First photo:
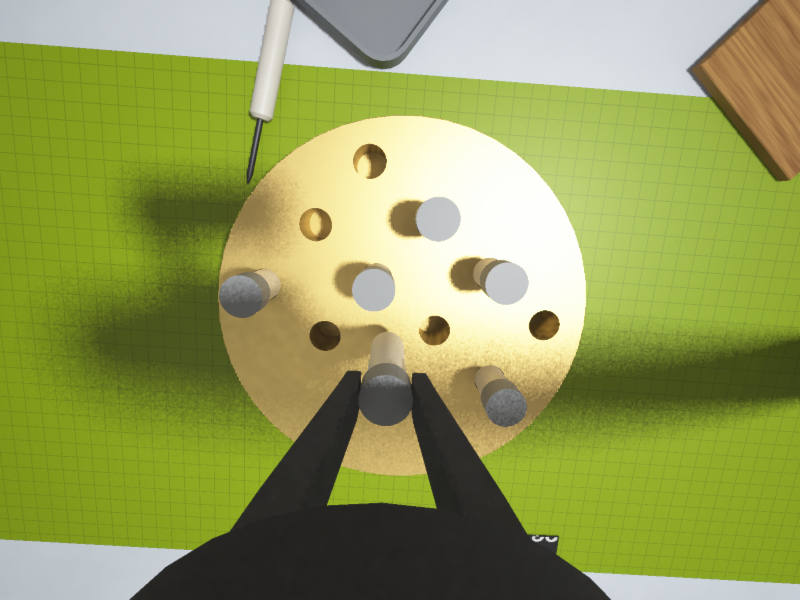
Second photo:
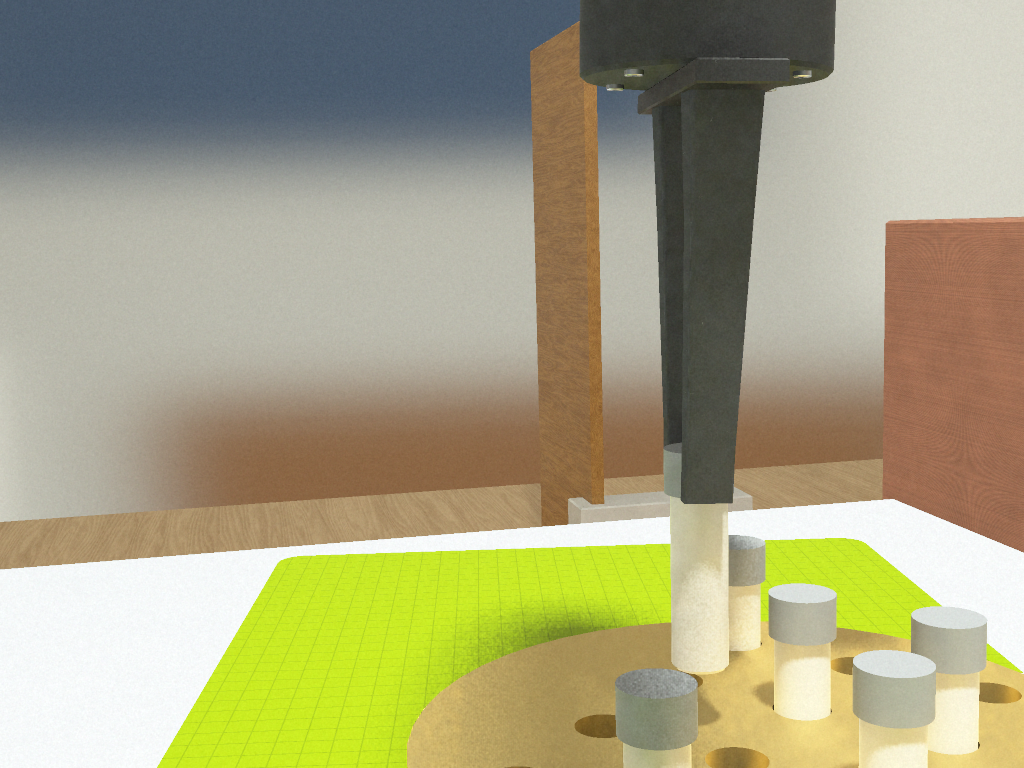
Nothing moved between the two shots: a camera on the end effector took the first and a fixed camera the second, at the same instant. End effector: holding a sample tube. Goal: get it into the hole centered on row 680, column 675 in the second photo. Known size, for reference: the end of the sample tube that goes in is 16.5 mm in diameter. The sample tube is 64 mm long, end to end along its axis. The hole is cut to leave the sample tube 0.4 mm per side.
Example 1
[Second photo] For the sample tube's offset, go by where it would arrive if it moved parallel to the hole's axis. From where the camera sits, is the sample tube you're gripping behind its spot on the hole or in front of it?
In front

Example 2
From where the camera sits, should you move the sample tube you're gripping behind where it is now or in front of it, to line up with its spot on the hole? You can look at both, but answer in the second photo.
Behind

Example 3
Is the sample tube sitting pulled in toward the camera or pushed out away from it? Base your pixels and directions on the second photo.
Pulled in toward the camera, 34 mm.

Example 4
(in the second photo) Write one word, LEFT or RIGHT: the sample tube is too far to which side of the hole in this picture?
RIGHT

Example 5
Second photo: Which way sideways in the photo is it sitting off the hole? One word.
right

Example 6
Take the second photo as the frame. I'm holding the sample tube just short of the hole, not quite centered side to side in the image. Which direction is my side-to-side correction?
Leftward.
